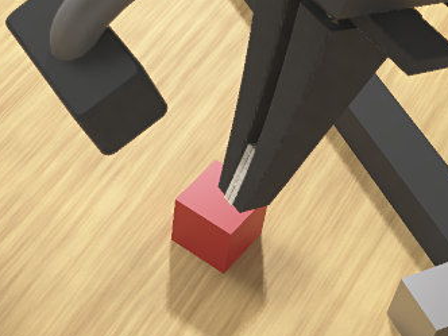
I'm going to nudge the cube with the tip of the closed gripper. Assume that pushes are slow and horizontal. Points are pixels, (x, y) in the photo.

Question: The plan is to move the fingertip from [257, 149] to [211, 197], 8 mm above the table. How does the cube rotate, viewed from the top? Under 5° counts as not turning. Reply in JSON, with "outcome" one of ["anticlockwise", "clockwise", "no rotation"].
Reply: {"outcome": "anticlockwise"}
